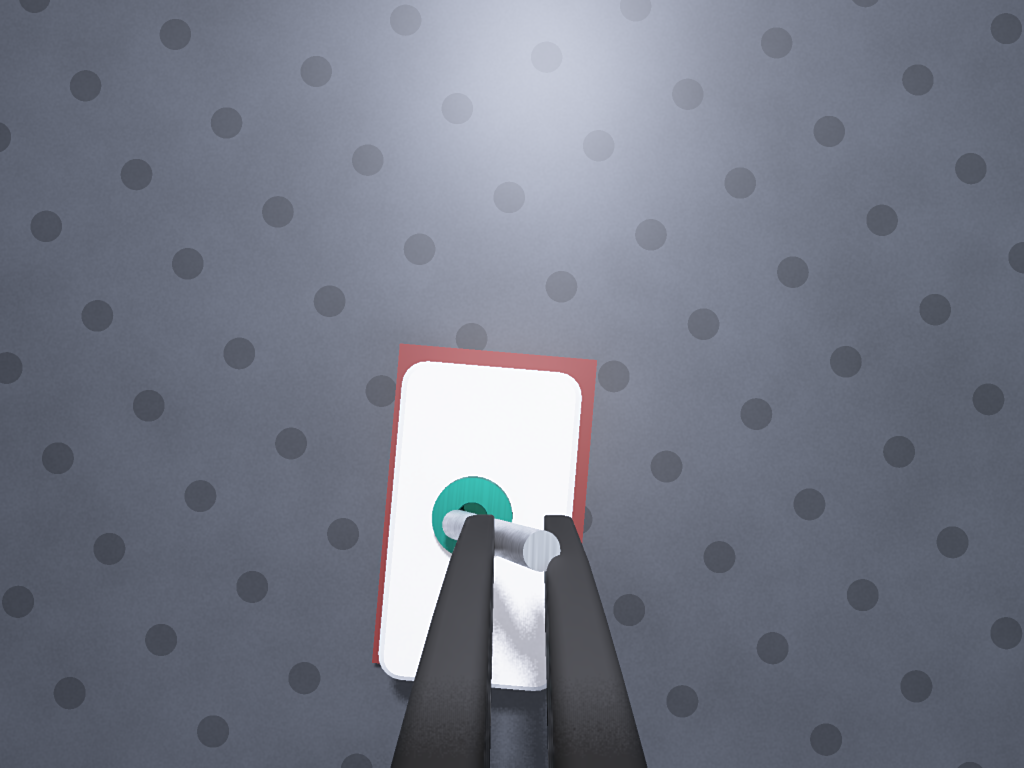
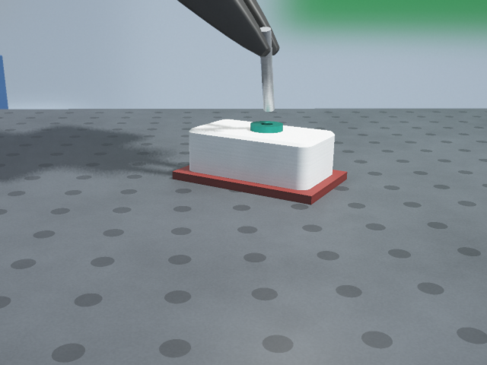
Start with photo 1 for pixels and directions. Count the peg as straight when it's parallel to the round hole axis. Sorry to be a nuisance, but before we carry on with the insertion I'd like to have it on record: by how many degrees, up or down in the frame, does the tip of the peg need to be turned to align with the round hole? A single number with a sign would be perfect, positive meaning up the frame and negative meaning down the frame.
+4°
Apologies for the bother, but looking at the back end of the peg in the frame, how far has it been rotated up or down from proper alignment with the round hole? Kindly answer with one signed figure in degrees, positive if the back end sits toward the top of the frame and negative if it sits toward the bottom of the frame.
+4°
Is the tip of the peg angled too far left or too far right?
Too far left
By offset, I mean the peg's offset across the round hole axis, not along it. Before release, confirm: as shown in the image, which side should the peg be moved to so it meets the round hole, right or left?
Right
